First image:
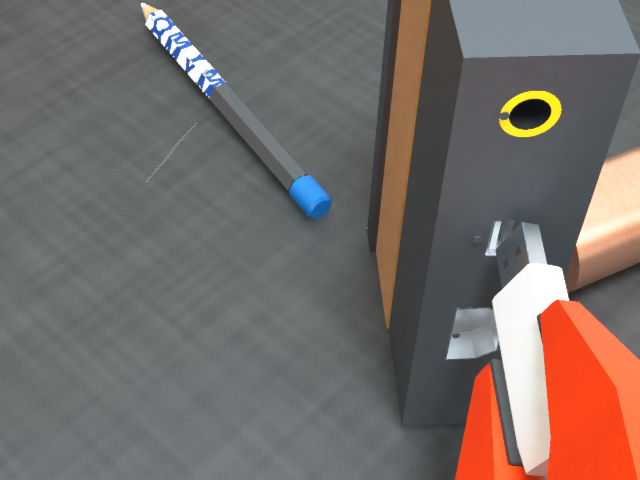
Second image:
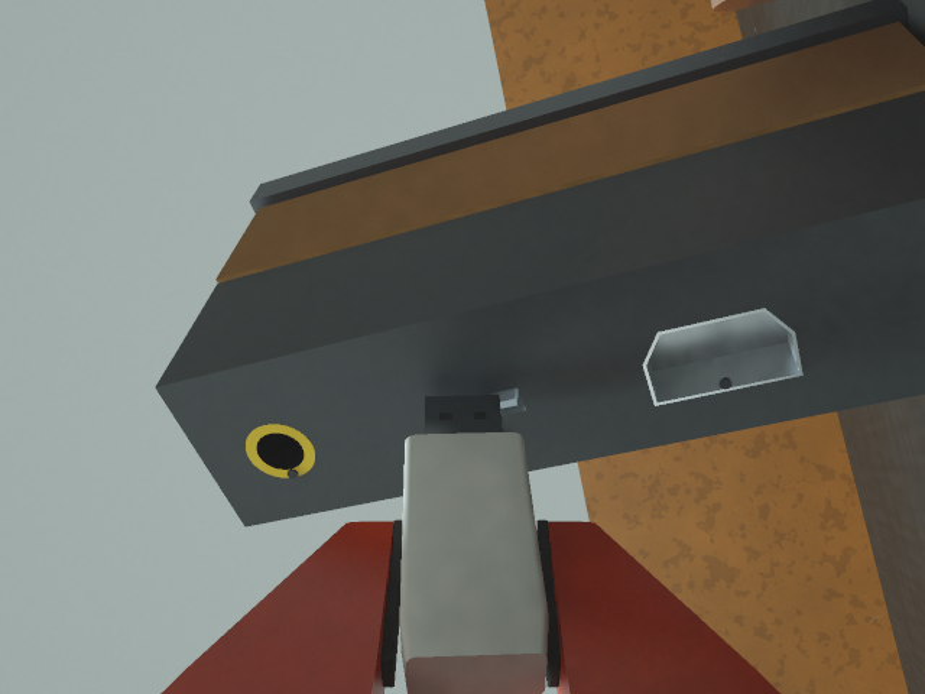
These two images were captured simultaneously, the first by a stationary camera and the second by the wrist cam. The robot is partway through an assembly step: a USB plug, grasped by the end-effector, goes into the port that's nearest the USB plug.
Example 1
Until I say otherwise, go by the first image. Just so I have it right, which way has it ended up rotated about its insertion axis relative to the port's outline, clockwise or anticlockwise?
Clockwise
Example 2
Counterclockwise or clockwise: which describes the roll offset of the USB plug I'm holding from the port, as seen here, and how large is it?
Clockwise, 19°.
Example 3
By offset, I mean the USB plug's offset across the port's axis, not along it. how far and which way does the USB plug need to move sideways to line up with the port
4 mm left
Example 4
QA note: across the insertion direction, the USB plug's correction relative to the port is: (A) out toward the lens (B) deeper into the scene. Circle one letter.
B
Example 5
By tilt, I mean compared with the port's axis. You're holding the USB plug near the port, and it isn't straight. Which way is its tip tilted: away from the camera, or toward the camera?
toward
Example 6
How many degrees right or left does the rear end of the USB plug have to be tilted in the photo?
3° right.
